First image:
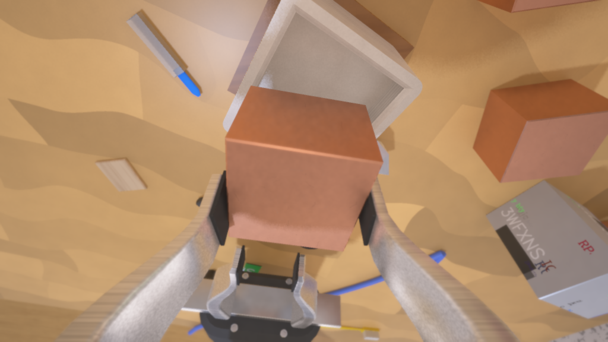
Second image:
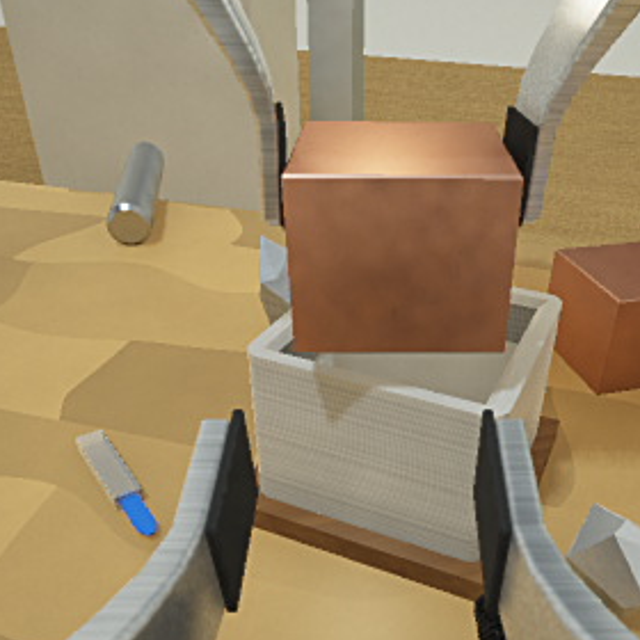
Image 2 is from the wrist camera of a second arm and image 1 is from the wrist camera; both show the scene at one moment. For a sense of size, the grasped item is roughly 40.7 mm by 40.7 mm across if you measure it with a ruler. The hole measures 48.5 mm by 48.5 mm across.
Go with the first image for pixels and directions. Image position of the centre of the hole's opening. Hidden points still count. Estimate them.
(317, 108)
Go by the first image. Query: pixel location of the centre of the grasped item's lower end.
(300, 142)
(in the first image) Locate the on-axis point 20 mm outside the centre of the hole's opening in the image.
(318, 136)
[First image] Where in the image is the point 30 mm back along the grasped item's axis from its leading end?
(295, 195)
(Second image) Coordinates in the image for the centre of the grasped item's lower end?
(397, 308)
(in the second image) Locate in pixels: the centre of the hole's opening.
(415, 322)
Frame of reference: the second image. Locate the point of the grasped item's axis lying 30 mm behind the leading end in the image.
(400, 167)
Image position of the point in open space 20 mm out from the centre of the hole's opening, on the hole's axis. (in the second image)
(421, 242)
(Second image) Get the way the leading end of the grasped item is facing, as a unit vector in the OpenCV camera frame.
[-0.01, 0.83, 0.56]
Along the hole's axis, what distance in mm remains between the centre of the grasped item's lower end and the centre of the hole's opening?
9.3 mm
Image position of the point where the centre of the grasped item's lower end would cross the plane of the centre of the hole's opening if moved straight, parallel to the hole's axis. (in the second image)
(396, 345)
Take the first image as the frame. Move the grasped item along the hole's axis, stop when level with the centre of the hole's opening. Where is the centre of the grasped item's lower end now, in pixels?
(300, 130)
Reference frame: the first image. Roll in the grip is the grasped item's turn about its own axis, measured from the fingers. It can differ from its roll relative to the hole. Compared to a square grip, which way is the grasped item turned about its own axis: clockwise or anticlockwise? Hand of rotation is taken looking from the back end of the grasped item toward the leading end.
Clockwise
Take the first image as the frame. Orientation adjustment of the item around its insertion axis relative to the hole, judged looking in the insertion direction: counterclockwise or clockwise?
clockwise
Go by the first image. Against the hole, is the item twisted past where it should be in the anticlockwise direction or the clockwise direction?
anticlockwise
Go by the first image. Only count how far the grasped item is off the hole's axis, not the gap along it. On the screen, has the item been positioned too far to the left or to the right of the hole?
It has been positioned too far to the left.
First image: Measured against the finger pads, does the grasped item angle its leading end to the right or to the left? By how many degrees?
Right, 2.3 deg
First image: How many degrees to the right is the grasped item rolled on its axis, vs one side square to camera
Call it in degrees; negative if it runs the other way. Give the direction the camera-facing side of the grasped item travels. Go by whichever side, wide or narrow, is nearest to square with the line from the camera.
4.4
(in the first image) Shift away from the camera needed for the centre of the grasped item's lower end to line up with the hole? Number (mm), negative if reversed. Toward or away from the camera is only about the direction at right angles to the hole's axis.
-10.0
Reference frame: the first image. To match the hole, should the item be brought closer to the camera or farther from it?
Closer
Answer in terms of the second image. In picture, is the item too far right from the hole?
No
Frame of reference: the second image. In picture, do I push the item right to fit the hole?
Yes
